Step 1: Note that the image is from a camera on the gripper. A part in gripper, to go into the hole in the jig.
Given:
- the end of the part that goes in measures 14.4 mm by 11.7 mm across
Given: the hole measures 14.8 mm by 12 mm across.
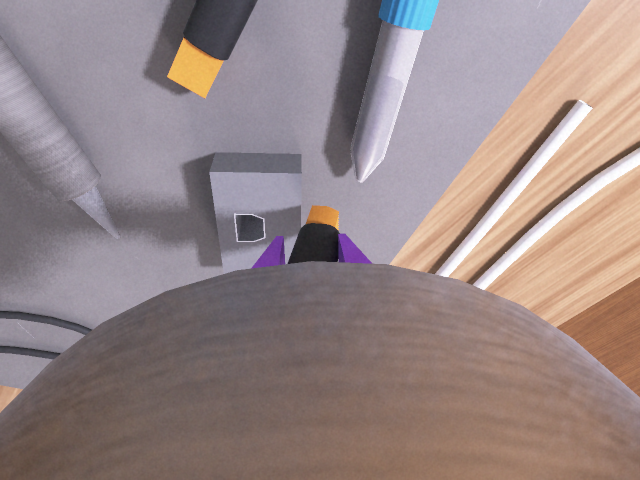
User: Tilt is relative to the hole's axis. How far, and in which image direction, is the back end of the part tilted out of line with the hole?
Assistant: 12° to the left
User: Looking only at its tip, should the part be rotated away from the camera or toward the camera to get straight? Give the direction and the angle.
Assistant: Toward the camera, 4°
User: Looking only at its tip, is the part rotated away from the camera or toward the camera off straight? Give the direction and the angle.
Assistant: Away from the camera, 4°
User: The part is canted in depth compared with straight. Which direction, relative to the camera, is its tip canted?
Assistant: Away from the camera
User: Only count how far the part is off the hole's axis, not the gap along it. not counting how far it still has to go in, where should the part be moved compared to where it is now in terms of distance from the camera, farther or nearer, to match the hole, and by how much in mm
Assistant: farther, 9.2 mm
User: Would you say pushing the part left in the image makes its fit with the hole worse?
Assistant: No
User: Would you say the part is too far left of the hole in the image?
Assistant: No
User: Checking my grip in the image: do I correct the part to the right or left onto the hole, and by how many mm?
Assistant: Left, 33.3 mm
